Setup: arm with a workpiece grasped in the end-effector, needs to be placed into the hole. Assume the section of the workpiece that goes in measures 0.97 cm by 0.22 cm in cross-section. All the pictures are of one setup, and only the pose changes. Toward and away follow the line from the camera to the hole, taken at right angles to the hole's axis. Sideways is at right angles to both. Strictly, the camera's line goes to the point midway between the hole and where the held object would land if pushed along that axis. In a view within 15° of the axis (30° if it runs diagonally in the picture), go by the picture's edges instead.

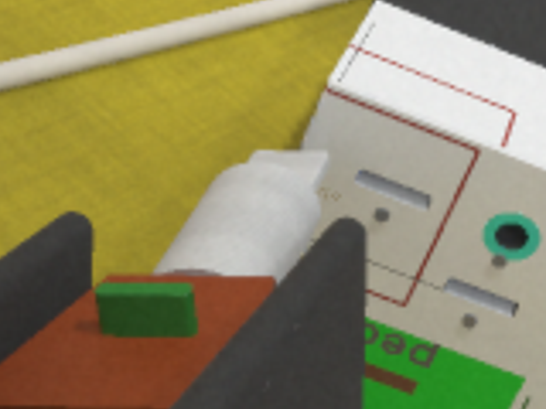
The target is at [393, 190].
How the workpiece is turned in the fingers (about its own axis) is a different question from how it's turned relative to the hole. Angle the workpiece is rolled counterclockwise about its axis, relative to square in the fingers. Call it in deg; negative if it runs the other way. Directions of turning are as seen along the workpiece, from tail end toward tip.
0
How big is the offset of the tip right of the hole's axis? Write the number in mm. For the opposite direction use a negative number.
-13
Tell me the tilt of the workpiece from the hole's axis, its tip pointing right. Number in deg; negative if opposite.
0
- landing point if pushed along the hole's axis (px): [298, 147]

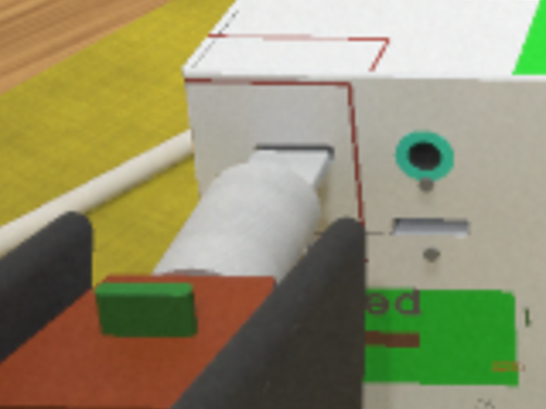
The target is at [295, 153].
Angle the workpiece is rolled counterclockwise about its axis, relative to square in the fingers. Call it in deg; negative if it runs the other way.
0
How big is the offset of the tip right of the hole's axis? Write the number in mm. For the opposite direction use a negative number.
0
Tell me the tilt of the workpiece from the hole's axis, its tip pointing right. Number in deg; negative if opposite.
0
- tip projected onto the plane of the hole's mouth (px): [295, 153]

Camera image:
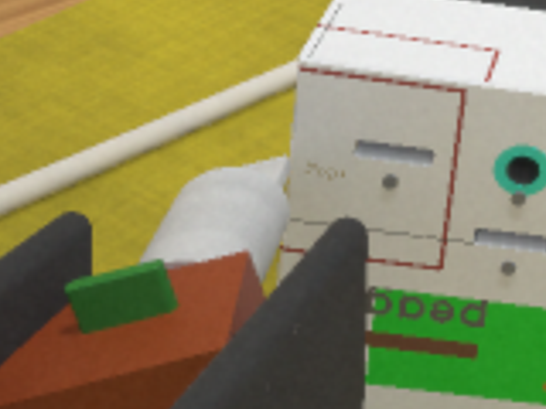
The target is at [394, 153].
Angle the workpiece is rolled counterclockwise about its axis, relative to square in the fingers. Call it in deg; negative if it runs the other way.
13
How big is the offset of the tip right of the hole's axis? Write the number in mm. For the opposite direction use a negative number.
-15
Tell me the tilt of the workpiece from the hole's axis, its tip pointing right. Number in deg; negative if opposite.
-3
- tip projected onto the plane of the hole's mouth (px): [257, 163]

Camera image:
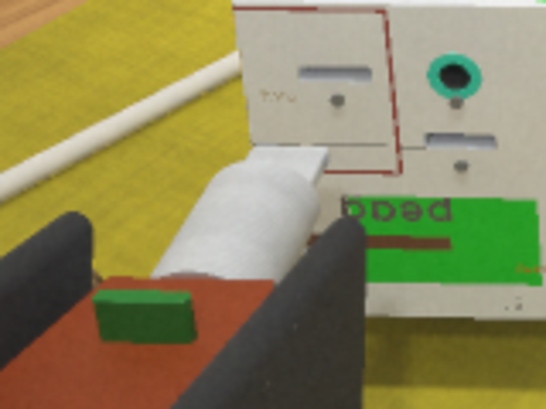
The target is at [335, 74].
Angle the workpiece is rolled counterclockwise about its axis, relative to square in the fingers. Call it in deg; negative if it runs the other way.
0
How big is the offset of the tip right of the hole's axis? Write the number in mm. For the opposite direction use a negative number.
0
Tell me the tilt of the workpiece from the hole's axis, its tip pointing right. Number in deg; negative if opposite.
0
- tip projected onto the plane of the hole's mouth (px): [335, 73]

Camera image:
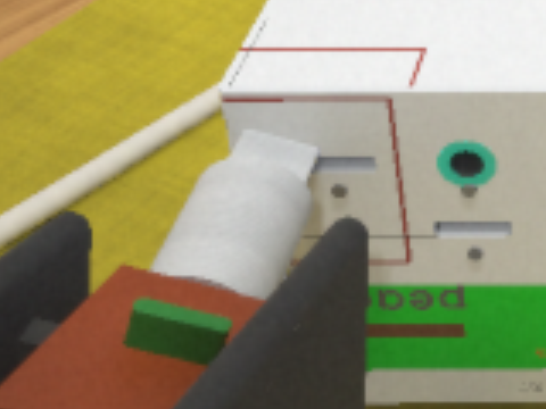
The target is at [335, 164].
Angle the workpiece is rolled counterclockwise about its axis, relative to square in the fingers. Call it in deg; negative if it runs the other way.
-20
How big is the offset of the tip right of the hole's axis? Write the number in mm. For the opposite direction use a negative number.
-7
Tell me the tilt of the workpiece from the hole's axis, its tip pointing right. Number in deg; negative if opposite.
0
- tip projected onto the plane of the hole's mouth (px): [281, 143]
